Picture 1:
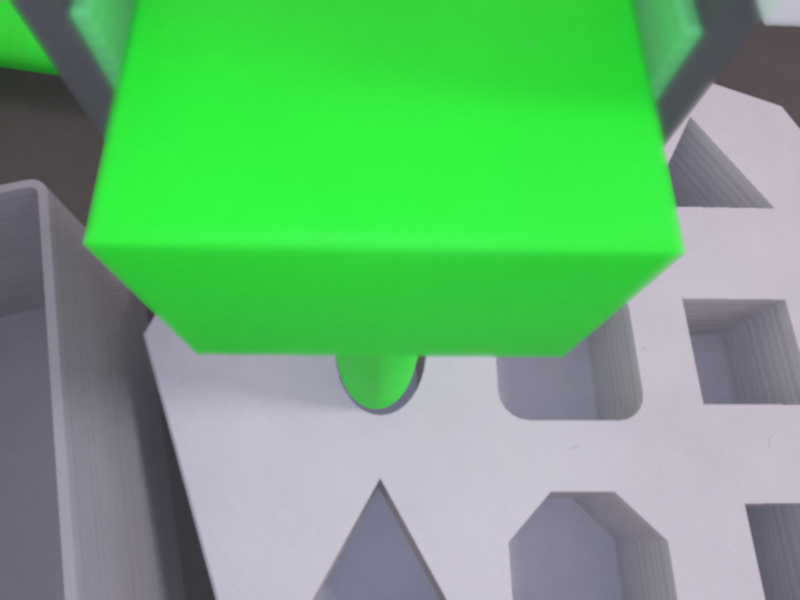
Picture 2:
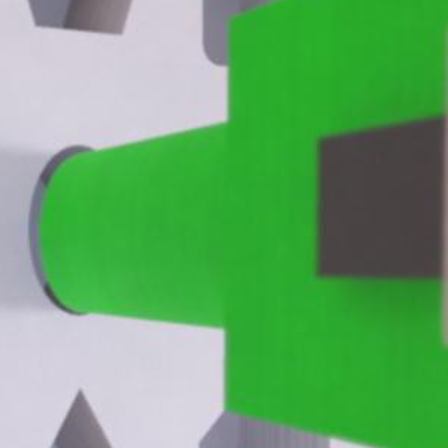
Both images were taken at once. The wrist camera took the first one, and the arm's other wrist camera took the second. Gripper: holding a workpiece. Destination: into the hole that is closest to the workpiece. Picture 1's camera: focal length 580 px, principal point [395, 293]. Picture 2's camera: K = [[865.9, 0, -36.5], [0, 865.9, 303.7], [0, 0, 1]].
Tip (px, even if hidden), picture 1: [376, 346]
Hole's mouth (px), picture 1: [380, 346]
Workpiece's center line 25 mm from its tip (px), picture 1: [377, 320]
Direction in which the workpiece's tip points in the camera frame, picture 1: [-0.04, 0.36, 0.93]
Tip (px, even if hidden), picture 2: [81, 233]
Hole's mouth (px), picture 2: [79, 230]
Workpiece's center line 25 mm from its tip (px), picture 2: [137, 230]
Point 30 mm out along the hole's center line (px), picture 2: [146, 225]
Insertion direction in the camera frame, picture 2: [-0.37, -0.04, 0.93]
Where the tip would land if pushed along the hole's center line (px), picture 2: [74, 234]
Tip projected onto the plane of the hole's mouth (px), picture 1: [376, 349]
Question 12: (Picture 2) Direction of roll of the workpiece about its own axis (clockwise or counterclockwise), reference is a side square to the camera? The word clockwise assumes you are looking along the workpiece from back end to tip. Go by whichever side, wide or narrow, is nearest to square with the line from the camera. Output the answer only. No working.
Clockwise
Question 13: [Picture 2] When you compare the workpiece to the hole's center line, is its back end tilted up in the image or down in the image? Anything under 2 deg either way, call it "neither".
neither
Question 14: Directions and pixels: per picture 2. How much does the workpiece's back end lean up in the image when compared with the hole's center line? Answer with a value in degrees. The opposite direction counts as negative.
-1
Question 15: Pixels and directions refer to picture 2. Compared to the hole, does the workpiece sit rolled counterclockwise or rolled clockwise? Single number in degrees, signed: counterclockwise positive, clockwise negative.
0
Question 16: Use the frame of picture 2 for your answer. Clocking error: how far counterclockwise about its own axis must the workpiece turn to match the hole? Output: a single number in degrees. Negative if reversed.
0
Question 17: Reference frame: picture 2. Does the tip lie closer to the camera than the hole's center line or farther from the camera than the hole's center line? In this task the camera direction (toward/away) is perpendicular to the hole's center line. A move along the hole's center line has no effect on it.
Closer
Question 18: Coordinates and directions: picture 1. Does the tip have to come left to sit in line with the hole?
No
